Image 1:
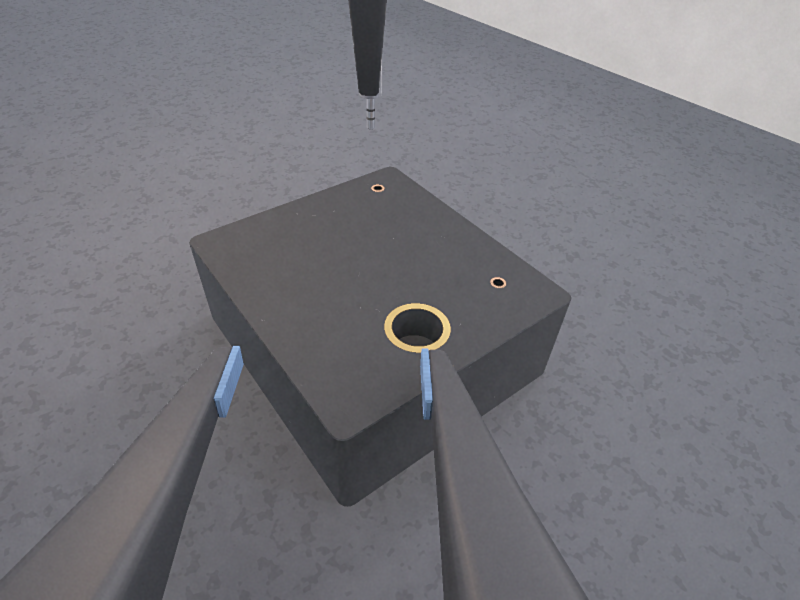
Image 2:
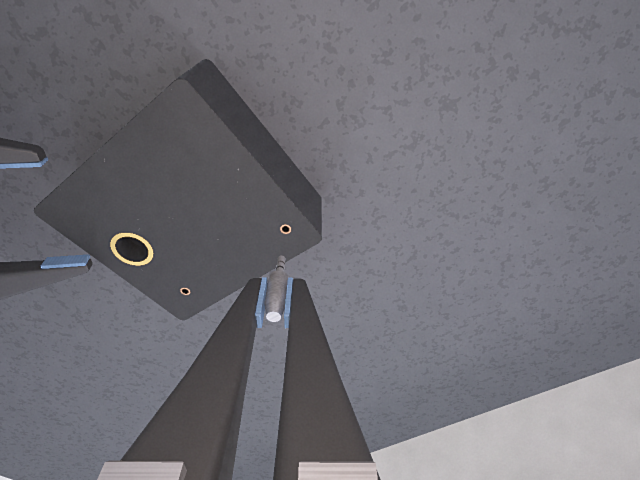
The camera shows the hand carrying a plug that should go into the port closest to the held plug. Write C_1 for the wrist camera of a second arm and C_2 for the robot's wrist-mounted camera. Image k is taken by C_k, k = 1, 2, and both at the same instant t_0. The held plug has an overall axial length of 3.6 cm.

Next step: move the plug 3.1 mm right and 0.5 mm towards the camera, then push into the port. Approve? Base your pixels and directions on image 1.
Yes. It's already straight, so go ahead.
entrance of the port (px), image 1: (377, 188)
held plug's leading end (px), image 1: (370, 128)
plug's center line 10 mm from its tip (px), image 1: (370, 104)
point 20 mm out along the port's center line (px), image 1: (378, 147)
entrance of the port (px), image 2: (285, 229)
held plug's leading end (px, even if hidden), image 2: (281, 257)
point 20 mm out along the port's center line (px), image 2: (282, 252)
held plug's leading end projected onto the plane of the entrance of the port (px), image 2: (286, 224)
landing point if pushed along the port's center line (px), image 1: (370, 187)
